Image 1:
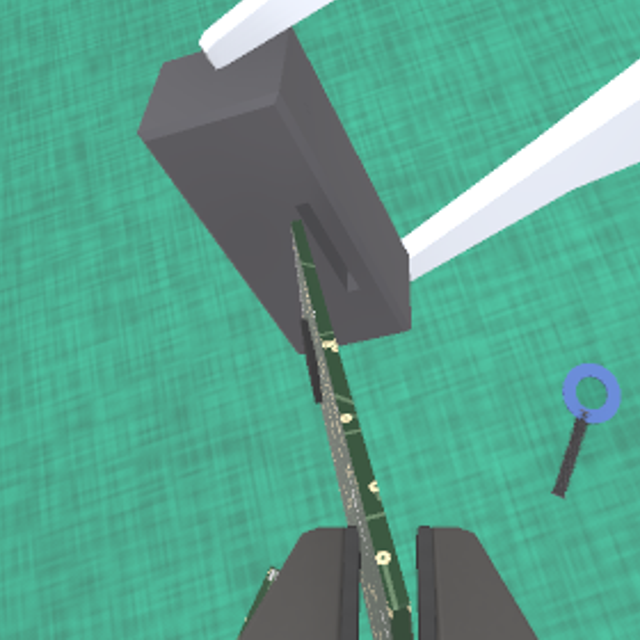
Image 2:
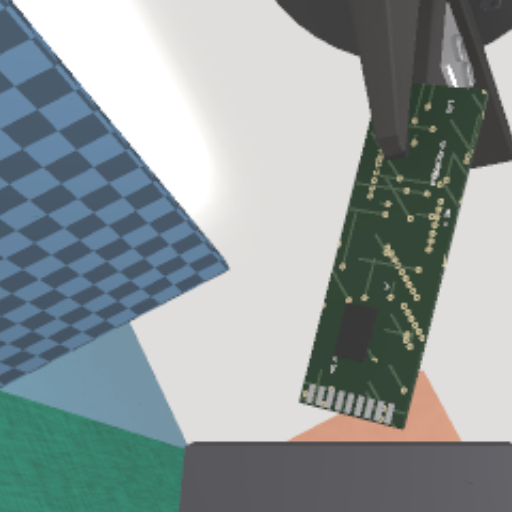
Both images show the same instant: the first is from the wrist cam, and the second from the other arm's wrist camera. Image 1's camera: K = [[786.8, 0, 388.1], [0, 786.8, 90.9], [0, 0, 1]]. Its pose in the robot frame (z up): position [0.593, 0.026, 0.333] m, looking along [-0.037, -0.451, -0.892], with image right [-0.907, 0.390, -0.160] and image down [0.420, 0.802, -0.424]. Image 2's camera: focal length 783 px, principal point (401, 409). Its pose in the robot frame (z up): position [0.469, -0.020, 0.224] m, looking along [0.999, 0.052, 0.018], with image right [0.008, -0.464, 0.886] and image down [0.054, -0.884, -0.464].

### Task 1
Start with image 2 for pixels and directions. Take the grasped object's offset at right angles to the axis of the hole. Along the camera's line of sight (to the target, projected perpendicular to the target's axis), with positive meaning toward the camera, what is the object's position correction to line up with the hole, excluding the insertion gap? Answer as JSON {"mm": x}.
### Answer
{"mm": 2.7}
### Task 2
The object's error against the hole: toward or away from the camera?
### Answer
Away
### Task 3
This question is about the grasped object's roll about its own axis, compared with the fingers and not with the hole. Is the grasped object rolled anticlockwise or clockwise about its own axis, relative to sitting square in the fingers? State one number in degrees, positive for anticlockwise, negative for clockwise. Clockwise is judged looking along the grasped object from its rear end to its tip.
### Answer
5
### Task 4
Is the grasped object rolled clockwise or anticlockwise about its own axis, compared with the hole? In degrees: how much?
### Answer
Clockwise, 17°
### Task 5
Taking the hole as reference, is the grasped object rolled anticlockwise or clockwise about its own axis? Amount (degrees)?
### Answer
Clockwise, 17°
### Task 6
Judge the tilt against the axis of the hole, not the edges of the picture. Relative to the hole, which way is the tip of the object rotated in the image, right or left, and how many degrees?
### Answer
Left, 13 degrees
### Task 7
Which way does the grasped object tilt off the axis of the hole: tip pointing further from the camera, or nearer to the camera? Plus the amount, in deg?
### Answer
Further, 20°
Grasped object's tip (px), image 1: (304, 282)
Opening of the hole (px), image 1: (328, 249)
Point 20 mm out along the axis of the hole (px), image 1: (321, 362)
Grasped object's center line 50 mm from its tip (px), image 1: (375, 570)
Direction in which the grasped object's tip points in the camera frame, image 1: [-0.23, -0.29, 0.93]
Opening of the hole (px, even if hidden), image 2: (338, 448)
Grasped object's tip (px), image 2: (350, 416)
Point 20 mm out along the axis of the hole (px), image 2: (340, 344)
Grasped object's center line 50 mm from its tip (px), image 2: (417, 150)
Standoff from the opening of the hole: 7.0 mm
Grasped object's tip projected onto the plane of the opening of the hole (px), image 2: (349, 453)
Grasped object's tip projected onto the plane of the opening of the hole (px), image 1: (307, 246)
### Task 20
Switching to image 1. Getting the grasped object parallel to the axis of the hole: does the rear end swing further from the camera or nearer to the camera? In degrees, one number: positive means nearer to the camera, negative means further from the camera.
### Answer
-22
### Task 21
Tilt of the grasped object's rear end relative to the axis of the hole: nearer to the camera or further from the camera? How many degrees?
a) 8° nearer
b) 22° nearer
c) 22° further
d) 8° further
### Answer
b
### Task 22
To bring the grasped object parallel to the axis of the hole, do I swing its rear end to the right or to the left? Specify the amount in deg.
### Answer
Left, 11°
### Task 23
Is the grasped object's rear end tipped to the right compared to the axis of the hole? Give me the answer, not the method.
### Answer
Yes
